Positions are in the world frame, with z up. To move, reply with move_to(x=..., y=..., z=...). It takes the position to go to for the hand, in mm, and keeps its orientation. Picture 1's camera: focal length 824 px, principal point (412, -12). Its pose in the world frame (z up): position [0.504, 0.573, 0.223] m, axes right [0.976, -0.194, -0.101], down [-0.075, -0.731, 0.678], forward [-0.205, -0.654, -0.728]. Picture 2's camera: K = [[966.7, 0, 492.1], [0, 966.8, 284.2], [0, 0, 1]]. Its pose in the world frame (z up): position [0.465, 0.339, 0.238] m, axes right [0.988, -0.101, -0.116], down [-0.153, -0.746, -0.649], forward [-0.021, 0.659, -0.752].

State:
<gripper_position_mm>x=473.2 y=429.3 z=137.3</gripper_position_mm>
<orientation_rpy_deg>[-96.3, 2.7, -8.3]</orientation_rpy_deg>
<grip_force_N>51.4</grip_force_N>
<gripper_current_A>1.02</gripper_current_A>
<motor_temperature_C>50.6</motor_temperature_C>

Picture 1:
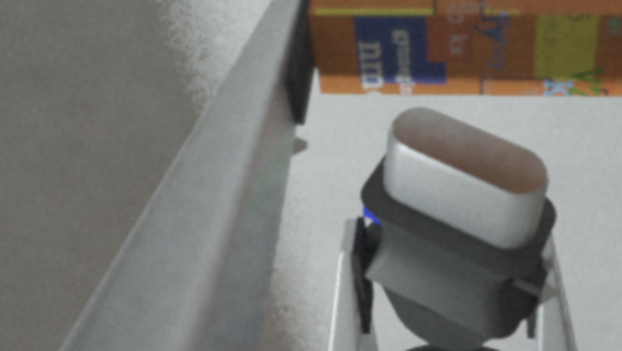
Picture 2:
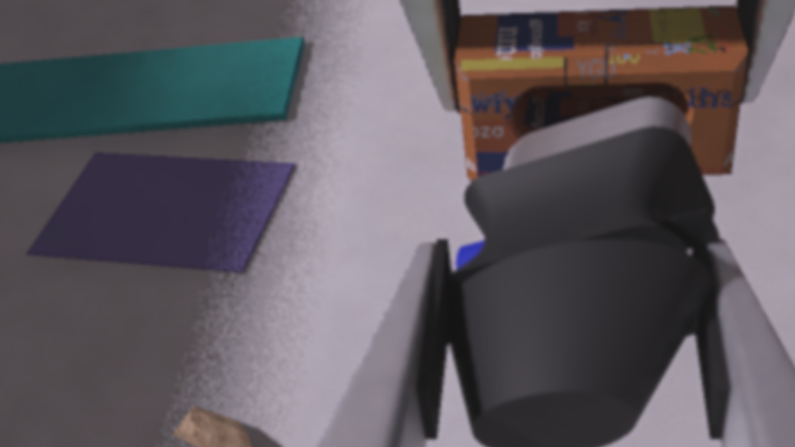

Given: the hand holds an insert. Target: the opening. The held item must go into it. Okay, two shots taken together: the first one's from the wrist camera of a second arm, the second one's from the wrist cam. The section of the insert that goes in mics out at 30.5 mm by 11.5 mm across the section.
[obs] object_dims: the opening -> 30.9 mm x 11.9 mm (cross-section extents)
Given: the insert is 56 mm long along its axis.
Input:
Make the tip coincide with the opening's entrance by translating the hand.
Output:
move_to(x=476.1, y=444.1, z=130.4)
